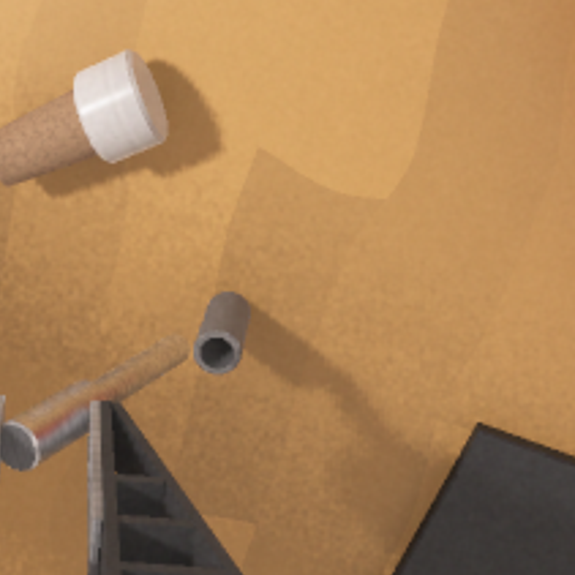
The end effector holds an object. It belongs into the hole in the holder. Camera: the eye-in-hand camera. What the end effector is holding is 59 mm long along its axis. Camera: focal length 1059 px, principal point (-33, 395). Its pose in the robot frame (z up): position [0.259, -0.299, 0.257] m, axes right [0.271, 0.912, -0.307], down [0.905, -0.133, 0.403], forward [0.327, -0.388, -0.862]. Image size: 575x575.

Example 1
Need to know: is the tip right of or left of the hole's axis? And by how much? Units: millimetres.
left, 8.6 mm

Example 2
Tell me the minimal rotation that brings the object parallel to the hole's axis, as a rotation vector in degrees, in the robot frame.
[-18, 7, 0]

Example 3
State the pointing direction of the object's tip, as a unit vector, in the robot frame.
[0.12, 0.31, -0.94]

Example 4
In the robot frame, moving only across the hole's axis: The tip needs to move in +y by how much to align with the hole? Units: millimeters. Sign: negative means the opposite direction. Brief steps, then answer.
Move right ≈ 8.6 mm, along [0.47, 0.88, 0.00]
Move away from the camera ≈ 6.3 mm, along [0.88, -0.47, 0.00]
y: 8.6 × 0.88 + 6.3 × -0.47 = 4.6 mm
Answer: +4.6

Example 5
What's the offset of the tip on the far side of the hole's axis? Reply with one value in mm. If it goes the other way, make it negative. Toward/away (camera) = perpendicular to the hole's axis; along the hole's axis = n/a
-6.3

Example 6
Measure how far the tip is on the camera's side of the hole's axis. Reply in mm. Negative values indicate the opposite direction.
+6.3

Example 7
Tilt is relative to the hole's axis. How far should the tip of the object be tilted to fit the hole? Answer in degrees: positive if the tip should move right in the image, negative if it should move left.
-19°

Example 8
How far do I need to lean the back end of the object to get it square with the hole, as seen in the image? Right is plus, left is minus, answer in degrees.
19°

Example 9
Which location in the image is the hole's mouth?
(216, 353)

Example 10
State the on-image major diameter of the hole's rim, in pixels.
35 px

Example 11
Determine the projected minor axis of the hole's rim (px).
31 px

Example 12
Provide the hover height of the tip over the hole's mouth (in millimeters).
19.2 mm

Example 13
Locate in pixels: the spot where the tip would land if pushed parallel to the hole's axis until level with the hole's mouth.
(187, 317)
